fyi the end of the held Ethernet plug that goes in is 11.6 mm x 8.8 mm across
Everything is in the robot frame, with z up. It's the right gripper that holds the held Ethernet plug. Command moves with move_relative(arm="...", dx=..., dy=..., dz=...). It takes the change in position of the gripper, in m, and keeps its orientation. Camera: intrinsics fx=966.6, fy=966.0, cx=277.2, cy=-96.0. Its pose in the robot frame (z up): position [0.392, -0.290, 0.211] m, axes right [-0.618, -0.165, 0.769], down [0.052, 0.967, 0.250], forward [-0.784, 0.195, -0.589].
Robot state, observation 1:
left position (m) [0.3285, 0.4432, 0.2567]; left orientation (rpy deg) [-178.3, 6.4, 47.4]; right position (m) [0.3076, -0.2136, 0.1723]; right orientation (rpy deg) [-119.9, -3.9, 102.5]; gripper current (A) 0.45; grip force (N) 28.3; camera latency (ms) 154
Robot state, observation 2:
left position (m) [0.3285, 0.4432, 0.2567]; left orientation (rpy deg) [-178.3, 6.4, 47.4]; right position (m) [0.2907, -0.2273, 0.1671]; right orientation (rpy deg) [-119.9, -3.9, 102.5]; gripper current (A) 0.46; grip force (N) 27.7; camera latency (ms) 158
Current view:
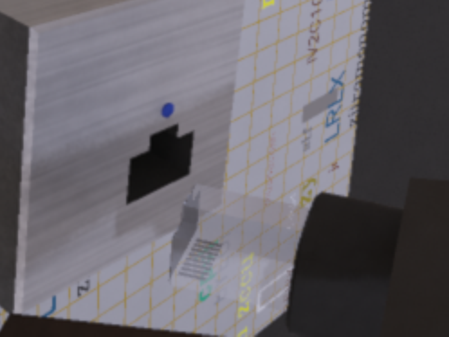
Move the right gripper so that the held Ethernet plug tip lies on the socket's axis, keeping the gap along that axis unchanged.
move_relative(arm="right", dx=-0.0044, dy=-0.0034, dz=0.0000)
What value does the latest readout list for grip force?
27.7 N
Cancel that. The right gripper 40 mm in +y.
move_relative(arm="right", dx=0.0000, dy=0.0400, dz=0.0000)
